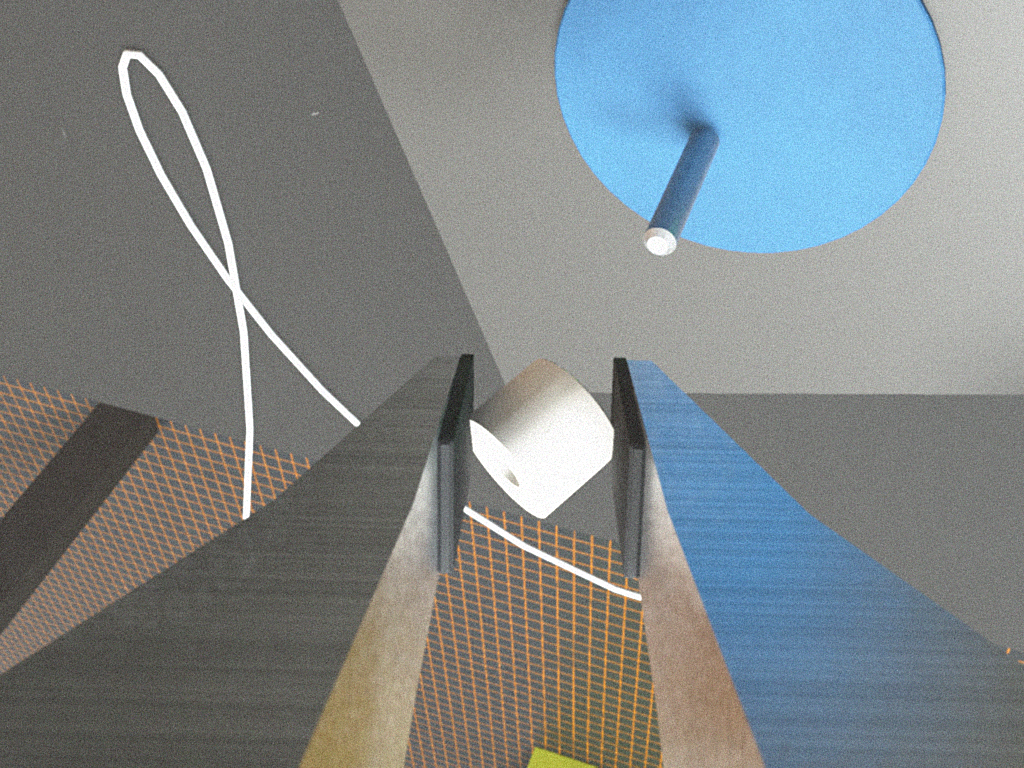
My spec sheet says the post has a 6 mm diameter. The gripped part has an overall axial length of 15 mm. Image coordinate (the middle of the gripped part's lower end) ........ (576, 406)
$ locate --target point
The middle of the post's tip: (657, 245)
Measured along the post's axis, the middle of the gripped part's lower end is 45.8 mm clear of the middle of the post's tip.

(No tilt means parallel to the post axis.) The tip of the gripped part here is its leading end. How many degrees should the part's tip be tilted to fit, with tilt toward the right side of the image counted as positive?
-24°

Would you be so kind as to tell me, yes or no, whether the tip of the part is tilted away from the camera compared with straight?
No

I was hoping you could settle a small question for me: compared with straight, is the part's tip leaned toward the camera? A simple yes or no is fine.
Yes

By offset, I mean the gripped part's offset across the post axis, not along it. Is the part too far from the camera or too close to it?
Too close to the camera, by 4 mm.

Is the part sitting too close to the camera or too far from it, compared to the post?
Too close
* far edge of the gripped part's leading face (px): (575, 430)
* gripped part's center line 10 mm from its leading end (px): (526, 449)
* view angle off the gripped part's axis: 73 deg
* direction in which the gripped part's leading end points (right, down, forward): [0.74, -0.61, 0.27]
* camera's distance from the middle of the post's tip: 20.8 cm
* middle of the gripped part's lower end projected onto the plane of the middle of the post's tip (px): (658, 224)
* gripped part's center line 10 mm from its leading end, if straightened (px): (554, 454)
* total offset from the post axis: 0.5 cm
